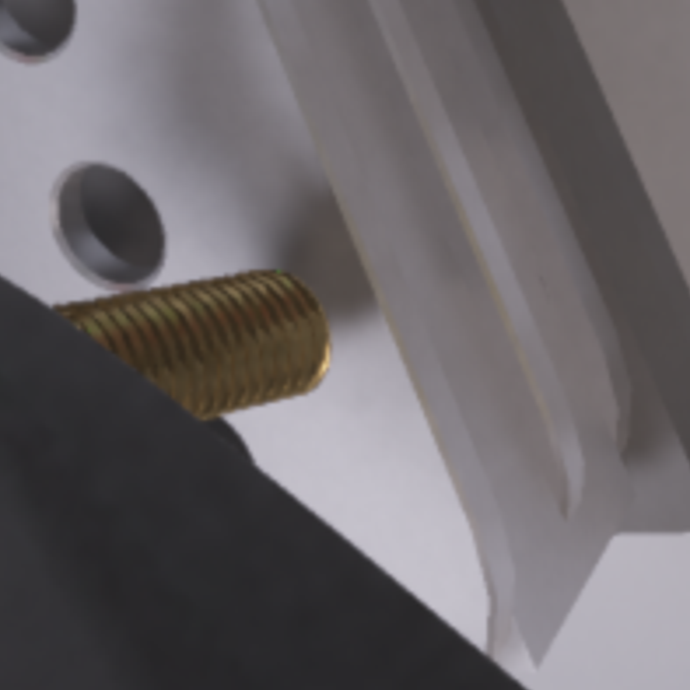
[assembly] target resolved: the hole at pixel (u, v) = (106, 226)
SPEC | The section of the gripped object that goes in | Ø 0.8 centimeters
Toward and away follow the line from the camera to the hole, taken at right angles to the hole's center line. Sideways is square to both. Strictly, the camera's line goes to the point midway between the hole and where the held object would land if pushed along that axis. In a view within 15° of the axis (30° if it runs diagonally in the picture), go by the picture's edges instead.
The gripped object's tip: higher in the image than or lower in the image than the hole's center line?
Lower
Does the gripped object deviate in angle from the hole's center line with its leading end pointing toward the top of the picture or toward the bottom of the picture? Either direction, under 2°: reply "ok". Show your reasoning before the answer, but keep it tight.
Leading end at (283, 330)
10 mm back along its center line: (181, 352)
If it were straight, that would be at (213, 396)
The difference has a component of 54.2 px toward the top of the picture
At about 18.22 px/mm, that's 54.2 / 18.22 = 3.0 mm
Its rear end leans asin(3.0 / 10) = 17° that way, so its leading end points toward the bottom of the picture
Answer: Down
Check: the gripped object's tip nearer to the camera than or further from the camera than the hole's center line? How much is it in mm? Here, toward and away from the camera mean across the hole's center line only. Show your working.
Leading end at (283, 330), hole at (106, 226)
Gap along the axis ≈ 4.1 mm
Pushed straight in, it lands at (309, 306)
Its miss has a component of 109.9 px nearer to the camera
Scale that way ≈ 11.46 px/mm
Offset = 109.9 / 11.46 = 9.6 mm
Answer: 9.6 mm nearer
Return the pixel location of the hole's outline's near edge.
(142, 195)
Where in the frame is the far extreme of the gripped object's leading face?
(247, 358)
